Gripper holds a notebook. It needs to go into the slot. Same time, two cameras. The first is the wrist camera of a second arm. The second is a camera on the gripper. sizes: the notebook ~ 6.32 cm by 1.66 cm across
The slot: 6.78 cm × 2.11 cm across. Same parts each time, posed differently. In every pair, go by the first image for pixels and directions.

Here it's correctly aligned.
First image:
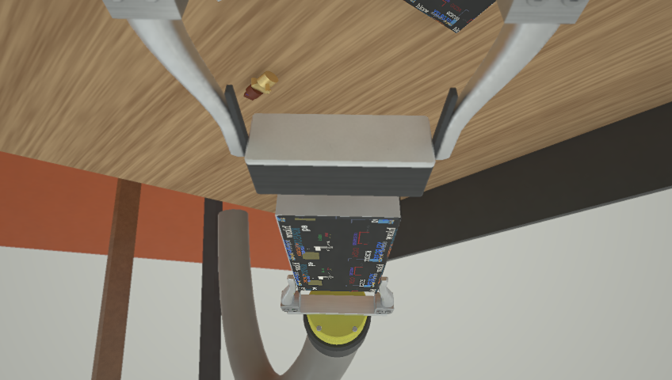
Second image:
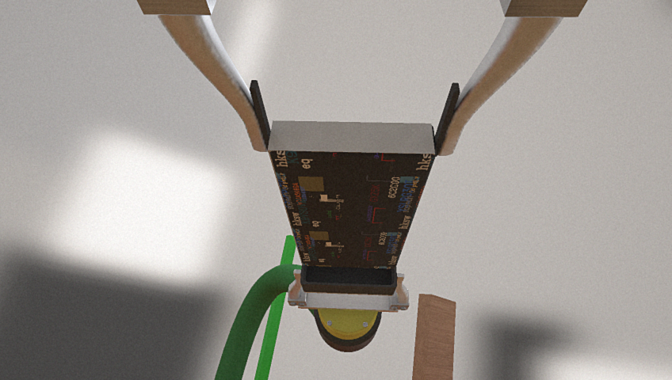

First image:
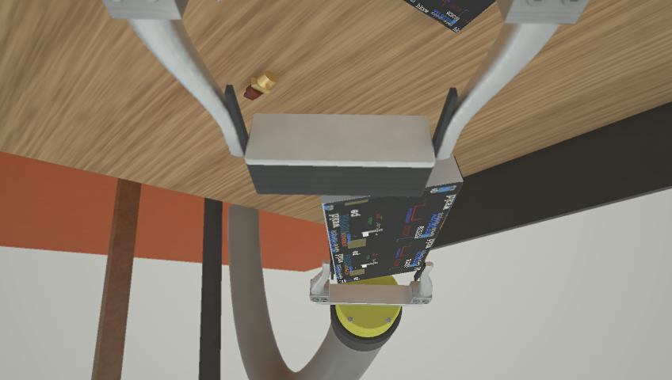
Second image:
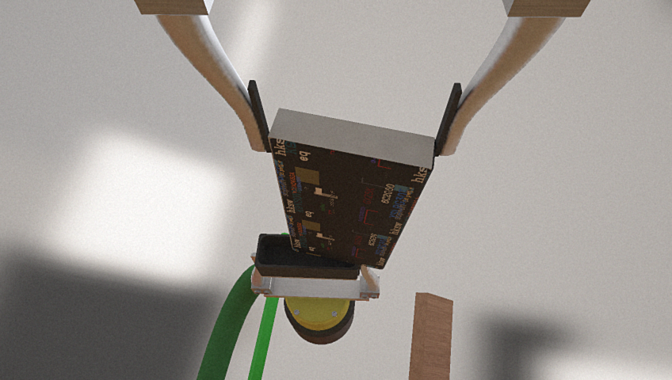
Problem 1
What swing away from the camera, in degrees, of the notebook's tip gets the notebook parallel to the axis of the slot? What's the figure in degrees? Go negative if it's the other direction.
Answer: +3
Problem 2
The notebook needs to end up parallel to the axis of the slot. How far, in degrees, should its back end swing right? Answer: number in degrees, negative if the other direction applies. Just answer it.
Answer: -3
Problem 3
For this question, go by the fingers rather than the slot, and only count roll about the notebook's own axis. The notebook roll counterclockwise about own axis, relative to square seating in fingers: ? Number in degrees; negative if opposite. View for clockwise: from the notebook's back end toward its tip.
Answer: -10
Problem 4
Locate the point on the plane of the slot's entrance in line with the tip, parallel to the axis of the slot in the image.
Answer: (390,175)

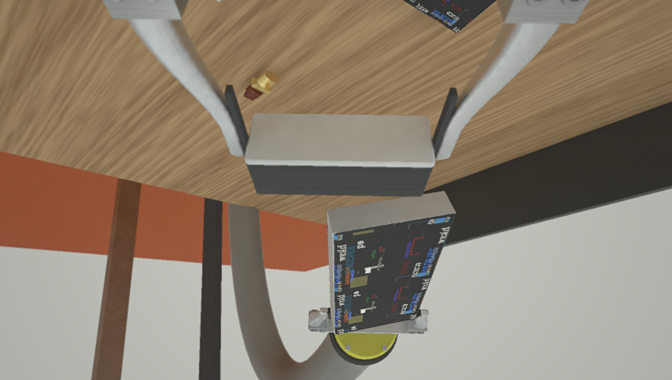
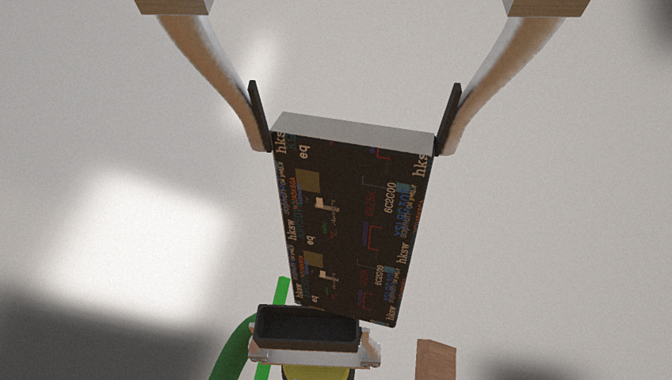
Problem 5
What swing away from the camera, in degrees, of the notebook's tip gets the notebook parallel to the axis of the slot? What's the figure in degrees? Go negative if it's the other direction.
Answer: -10
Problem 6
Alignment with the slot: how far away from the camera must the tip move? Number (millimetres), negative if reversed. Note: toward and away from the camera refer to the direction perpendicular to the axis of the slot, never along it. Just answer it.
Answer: 0
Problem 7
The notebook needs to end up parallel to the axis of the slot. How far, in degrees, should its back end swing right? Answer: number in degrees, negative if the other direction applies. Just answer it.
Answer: -2
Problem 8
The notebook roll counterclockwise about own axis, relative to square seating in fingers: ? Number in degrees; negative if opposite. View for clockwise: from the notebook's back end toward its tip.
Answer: -12
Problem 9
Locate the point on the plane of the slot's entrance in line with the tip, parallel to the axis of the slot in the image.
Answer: (400,180)

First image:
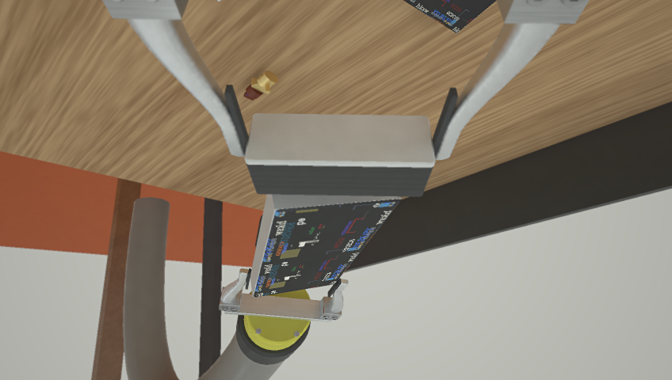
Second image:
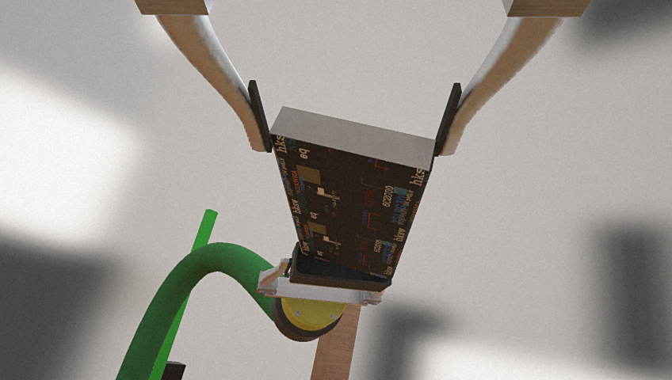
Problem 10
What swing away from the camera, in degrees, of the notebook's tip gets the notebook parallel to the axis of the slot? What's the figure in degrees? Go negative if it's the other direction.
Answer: -2
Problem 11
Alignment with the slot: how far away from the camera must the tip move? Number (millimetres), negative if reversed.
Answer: +1
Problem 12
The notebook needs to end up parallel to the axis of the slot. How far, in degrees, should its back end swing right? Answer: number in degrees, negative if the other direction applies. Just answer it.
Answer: +15
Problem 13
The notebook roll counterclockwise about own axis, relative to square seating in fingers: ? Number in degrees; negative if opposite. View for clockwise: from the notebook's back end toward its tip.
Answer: -15
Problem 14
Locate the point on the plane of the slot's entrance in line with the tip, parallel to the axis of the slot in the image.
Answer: (339,174)

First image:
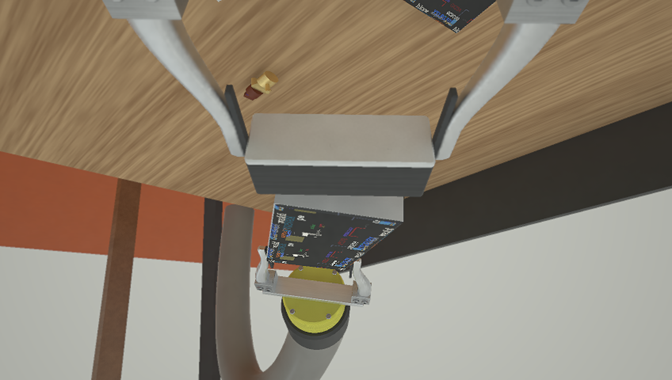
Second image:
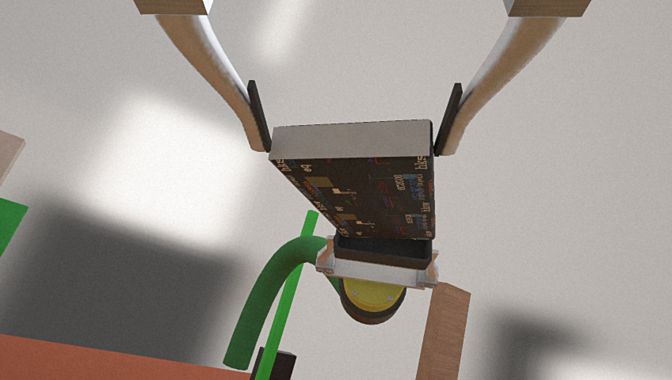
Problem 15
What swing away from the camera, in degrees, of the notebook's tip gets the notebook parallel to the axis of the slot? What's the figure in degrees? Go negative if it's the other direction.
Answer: +8
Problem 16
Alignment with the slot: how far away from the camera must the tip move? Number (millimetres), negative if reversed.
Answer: +3
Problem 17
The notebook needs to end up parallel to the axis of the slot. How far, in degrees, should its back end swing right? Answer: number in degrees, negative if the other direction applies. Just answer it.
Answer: +12
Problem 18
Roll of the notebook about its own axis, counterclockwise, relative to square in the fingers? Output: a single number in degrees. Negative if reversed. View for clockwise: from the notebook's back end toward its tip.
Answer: -3
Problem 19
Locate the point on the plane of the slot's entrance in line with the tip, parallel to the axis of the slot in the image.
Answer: (343,177)

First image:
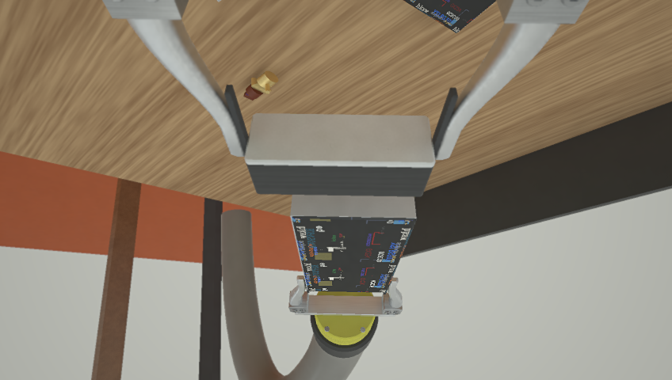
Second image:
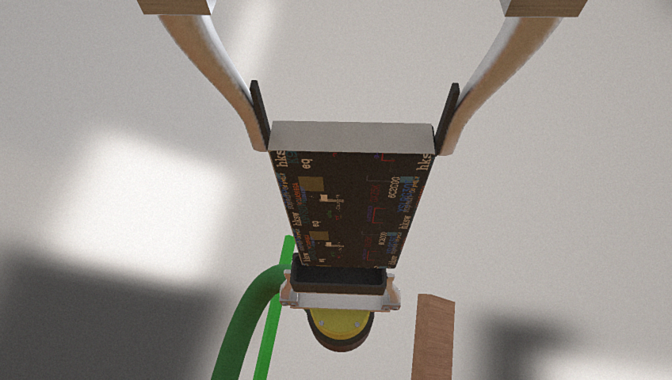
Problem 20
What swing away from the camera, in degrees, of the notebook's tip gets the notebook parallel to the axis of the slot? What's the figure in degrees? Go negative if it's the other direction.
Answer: 0
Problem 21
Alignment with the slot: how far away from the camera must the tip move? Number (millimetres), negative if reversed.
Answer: 0
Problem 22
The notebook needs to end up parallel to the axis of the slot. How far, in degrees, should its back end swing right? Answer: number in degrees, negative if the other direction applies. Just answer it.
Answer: 0
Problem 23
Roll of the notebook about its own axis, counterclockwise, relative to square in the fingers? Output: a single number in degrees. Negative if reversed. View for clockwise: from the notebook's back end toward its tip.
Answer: 0
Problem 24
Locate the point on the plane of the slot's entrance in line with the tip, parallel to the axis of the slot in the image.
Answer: (356,172)
